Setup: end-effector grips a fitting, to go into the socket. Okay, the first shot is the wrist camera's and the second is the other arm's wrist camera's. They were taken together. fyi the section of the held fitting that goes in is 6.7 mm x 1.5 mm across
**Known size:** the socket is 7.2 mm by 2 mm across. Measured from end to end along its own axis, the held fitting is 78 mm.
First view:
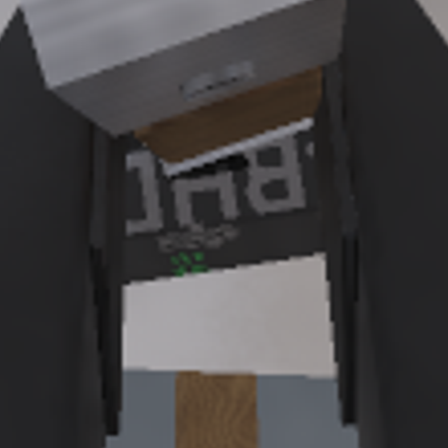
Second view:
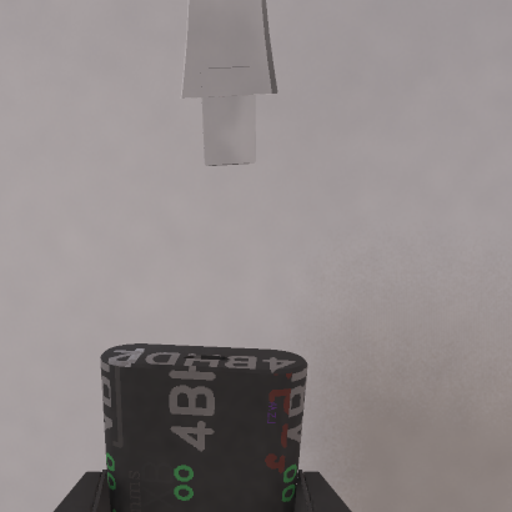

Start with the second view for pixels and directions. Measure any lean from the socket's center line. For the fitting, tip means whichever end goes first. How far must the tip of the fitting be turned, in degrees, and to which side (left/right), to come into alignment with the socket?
3 degrees, left
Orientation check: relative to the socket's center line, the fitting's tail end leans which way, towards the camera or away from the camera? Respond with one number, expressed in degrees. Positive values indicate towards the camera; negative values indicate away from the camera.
5
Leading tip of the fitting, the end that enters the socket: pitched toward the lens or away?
Away
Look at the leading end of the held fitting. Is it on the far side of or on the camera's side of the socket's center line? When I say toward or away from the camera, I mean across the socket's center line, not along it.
camera's side
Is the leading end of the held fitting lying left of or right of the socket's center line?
right
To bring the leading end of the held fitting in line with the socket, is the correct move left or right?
left
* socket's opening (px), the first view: (207, 163)
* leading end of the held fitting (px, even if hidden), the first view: (243, 124)
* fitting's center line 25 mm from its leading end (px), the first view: (229, 91)
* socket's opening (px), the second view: (207, 357)
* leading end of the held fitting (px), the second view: (229, 164)
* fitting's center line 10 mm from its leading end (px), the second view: (227, 74)
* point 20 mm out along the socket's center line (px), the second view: (210, 217)
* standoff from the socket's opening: 26.7 mm
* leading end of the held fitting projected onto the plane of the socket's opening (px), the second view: (223, 361)
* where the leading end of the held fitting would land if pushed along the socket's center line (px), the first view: (241, 181)
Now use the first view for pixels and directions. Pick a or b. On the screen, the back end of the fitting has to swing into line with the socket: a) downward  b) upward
b
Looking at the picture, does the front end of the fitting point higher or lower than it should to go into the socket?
higher
